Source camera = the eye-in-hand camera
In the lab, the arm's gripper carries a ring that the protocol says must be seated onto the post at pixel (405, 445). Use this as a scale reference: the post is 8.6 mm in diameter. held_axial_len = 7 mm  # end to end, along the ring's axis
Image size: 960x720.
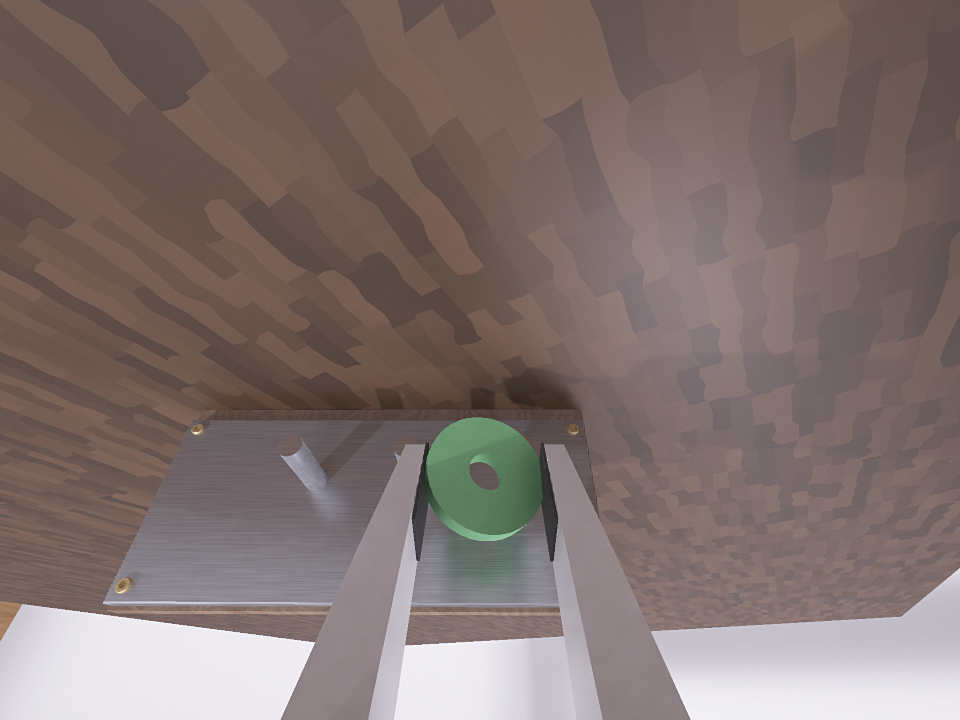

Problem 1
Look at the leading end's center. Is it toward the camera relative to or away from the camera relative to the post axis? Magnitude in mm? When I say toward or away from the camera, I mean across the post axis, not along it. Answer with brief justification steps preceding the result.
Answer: Leading end at (481,479), post at (405,445)
Gap along the axis ≈ 5.9 mm
Pushed straight on, it lands at (481,486)
Its miss has a component of 56.3 px toward the camera
Scale that way ≈ 2.69 px/mm
Offset = 56.3 / 2.69 = 20.9 mm
So: Toward, 20.9 mm

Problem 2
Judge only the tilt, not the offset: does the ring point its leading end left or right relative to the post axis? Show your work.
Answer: Leading end at (481,479)
10 mm back along its center line: (491,466)
If it were straight, that would be at (481,465)
The difference has a component of 9.9 px right
At about 3.28 px/mm, that's 9.9 / 3.28 = 3.0 mm
Its rear end leans asin(3.0 / 10) = 17° that way, so its leading end points left
So: Left

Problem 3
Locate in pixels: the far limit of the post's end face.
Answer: (403,434)

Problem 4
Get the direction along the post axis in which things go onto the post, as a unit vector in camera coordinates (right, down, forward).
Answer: [0.01, 0.63, 0.78]

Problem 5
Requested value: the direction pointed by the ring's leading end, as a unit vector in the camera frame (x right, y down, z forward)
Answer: [-0.30, 0.60, 0.74]

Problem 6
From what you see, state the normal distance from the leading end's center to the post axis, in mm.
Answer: 31.1 mm
